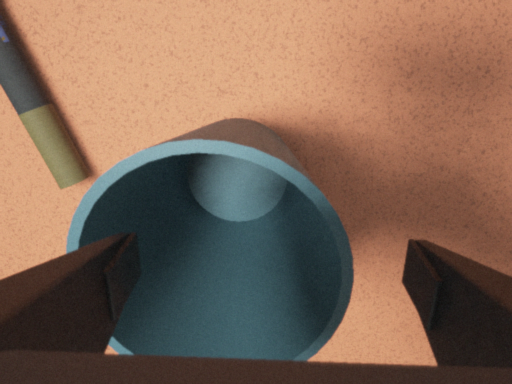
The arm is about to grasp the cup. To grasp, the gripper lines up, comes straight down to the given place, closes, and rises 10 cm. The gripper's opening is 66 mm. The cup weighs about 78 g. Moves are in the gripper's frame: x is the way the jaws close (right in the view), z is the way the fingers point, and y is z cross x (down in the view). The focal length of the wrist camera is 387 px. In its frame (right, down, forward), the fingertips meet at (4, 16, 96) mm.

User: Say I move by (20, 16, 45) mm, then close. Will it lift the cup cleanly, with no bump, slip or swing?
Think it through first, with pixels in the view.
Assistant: Open fingertips: (235, 230) and (413, 234)
Their height above the table: 66 mm
Way in: clear.
The fingers overlap it by 33 mm from their tips.
Width at the pads: 6 mm
Once gripped, the pads press on it head-on.
Weight: about 78 g
Center of mass: (228, 209), 39 mm horizontally from the middle of where it's gripped
The pads can hold that.
Answer: Yes.
